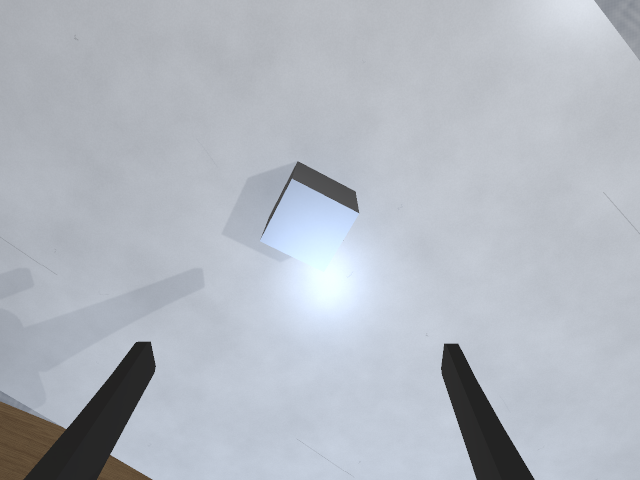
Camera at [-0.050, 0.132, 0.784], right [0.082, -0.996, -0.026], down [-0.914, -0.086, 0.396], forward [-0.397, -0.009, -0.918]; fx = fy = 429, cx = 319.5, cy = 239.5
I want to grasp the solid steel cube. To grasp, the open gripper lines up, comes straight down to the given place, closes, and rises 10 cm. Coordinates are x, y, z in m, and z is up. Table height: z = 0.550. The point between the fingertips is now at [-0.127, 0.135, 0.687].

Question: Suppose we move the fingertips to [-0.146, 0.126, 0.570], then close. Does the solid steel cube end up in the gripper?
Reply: No

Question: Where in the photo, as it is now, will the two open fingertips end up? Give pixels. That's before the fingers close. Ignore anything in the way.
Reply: [252, 245] and [400, 245]

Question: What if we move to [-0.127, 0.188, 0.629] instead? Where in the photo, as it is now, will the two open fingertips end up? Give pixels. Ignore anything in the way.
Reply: [75, 251] and [274, 251]

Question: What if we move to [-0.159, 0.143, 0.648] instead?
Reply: [174, 353] and [381, 354]

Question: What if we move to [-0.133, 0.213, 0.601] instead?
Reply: [57, 232] and [228, 232]
